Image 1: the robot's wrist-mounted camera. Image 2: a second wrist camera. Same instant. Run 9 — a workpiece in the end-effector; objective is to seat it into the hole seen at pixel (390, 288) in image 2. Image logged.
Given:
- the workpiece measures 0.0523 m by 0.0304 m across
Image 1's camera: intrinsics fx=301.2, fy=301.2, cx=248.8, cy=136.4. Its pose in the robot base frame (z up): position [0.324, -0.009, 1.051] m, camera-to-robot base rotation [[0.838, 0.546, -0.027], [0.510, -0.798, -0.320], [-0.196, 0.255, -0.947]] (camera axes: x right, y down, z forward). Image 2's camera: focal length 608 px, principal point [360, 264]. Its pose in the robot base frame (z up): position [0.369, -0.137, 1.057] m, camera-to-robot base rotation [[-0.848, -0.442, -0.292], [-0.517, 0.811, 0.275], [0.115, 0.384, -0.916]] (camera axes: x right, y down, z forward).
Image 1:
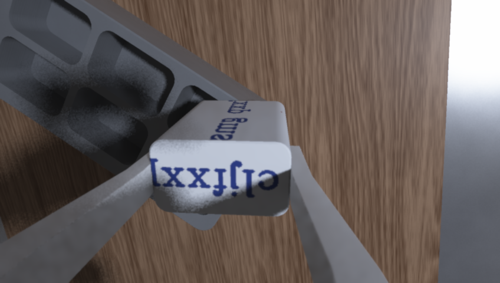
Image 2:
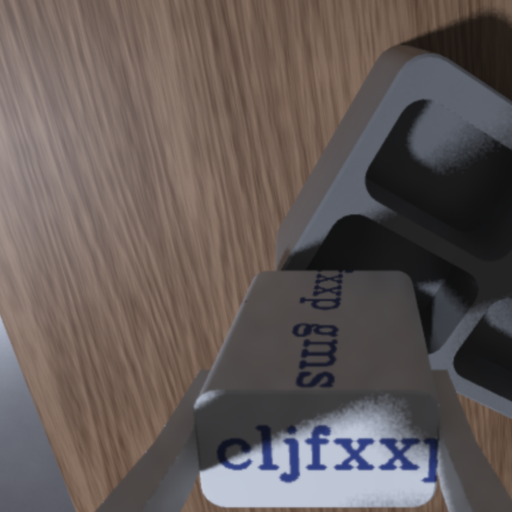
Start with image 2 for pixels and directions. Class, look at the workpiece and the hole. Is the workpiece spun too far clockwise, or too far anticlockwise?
anticlockwise
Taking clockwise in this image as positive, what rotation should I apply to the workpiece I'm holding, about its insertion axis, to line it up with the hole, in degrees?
+31°
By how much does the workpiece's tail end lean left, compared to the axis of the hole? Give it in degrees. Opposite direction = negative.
6
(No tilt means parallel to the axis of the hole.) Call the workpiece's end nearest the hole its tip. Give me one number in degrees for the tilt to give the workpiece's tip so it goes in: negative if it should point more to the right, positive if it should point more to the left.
+6°
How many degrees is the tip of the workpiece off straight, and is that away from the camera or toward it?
5°, away from the camera
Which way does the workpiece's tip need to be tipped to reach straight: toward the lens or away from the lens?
Toward the lens, by 5°.
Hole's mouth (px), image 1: [212, 128]
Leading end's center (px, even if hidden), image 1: [240, 125]
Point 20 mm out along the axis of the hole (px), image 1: [201, 136]
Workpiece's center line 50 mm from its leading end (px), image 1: [228, 156]
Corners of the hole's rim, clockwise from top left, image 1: [187, 79], [264, 130], [235, 174], [163, 126]
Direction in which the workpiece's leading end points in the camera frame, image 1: [0.08, -0.31, 0.95]
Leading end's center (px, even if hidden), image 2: [332, 313]
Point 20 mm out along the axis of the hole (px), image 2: [401, 315]
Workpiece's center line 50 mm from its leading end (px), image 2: [323, 394]
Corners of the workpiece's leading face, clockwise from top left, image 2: [252, 271], [411, 271], [408, 352], [257, 352]
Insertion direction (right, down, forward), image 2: [-0.12, -0.38, 0.92]
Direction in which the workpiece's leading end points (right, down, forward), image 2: [0.00, -0.34, 0.94]
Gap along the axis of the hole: 0.007 m
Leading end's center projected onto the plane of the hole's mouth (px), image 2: [331, 303]
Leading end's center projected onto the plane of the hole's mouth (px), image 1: [243, 122]
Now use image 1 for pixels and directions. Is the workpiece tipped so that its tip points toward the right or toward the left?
Its tip points toward the left.
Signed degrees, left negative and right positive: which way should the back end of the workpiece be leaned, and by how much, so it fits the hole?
-7°
